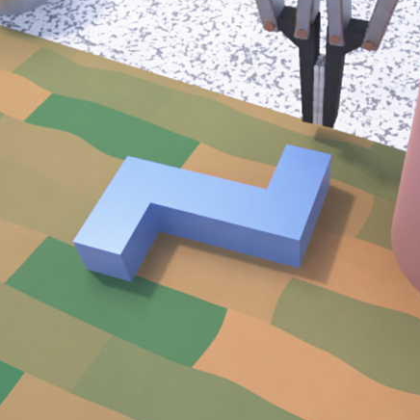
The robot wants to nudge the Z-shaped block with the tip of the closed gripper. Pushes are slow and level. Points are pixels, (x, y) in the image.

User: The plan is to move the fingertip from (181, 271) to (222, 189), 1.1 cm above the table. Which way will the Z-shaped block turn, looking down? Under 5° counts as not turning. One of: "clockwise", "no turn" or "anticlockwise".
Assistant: no turn
